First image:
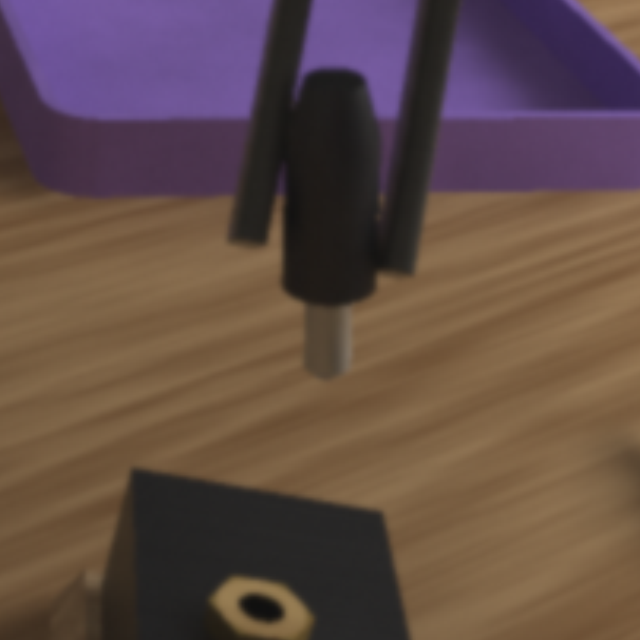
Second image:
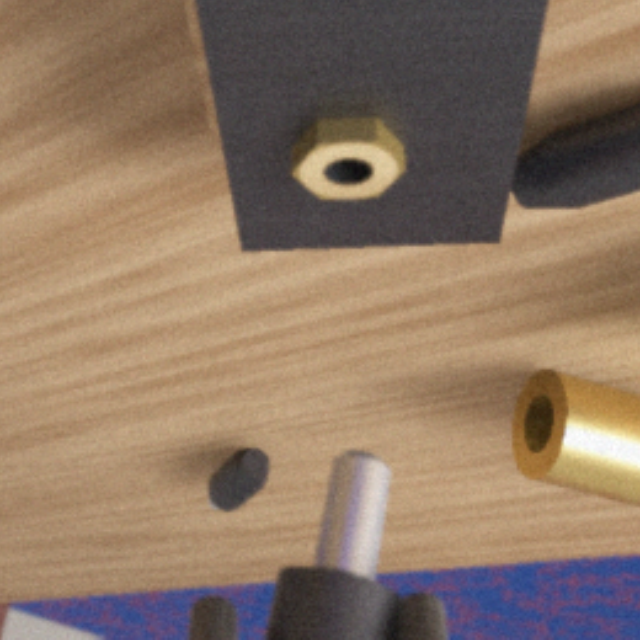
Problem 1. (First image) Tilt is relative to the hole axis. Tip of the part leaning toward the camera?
No
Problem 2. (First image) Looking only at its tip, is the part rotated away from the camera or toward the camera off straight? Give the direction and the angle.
Away from the camera, 3°
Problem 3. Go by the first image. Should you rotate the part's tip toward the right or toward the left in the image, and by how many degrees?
Toward the left, 13°
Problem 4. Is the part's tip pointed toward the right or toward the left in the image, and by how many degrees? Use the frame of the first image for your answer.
Toward the right, 13°
